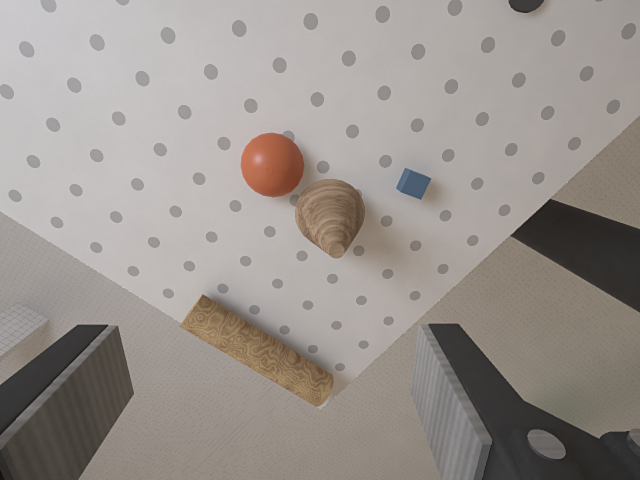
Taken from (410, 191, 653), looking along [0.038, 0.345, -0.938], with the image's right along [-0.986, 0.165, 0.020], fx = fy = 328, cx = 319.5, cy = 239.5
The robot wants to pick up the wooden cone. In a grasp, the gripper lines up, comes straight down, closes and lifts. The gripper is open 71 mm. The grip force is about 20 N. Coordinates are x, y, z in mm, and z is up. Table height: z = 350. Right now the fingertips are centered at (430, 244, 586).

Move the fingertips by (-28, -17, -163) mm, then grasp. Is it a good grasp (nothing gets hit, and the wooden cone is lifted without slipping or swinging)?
No

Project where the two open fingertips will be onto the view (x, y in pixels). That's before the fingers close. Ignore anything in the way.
(282, 171) and (384, 172)
